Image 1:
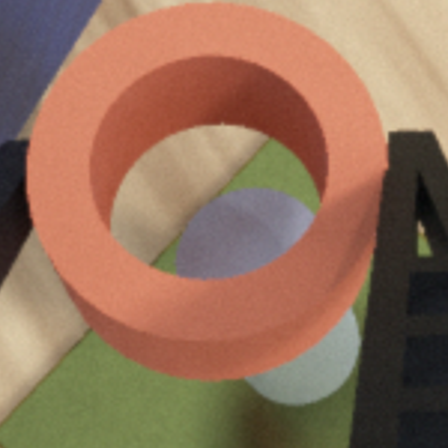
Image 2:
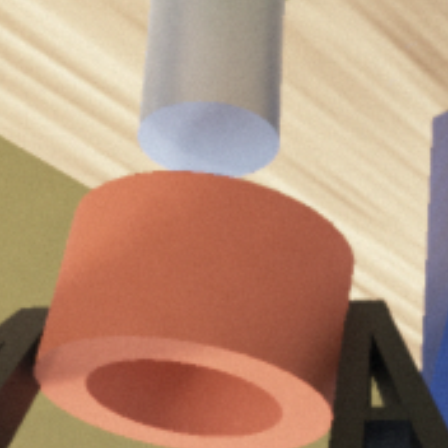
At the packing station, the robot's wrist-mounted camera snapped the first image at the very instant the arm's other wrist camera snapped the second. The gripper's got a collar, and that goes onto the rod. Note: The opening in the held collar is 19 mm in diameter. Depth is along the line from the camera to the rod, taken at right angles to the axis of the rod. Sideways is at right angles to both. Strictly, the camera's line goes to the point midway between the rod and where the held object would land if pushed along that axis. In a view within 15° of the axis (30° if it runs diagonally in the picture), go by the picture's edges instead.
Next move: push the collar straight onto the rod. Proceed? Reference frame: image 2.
Not yet. Swing the collar's back end 7 deg right, pivoting on its leading end. Shift the collar 1.4 mm left. Then guide it straight on.
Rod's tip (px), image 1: x=252, y=260
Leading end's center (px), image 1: x=217, y=223
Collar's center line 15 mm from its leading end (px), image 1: x=211, y=173
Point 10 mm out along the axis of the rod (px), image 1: x=236, y=233
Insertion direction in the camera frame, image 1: [-0.01, 0.36, 0.93]
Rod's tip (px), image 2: x=209, y=141
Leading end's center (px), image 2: x=216, y=244
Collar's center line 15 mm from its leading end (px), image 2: x=189, y=378
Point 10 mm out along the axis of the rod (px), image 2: x=203, y=222
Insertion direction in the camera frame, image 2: [-0.03, -0.88, 0.48]
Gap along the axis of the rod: 12.3 mm
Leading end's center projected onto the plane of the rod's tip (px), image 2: x=222, y=143
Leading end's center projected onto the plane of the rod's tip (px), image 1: x=237, y=257

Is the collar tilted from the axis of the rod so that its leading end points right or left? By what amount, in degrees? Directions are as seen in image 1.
Left, 6 deg

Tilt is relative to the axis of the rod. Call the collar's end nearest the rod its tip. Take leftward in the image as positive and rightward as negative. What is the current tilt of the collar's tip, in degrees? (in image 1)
6°
